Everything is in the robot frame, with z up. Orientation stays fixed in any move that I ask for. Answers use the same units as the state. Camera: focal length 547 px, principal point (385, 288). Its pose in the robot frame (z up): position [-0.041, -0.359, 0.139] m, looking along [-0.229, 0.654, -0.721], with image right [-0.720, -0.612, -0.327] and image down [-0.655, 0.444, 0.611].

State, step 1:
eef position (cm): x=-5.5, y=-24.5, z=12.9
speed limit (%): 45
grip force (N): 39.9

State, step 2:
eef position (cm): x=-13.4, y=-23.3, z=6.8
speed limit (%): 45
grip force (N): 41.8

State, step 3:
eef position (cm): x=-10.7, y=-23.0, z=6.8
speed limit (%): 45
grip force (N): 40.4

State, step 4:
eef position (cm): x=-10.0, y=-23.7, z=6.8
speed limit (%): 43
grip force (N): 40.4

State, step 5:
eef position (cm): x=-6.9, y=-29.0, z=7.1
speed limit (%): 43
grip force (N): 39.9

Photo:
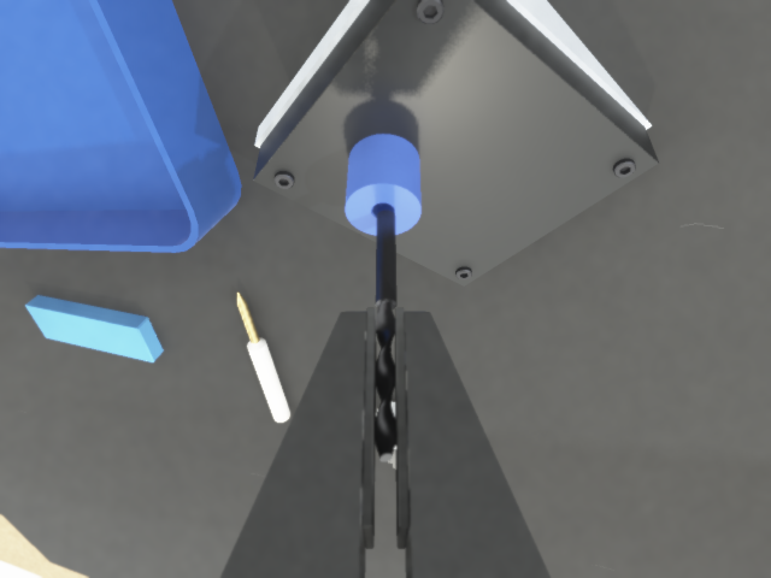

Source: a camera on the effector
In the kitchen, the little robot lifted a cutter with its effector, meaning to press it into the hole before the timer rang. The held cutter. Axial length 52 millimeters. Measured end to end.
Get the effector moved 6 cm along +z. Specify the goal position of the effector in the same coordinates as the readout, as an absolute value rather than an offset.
x=-6.9, y=-29.0, z=13.1

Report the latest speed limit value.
43%
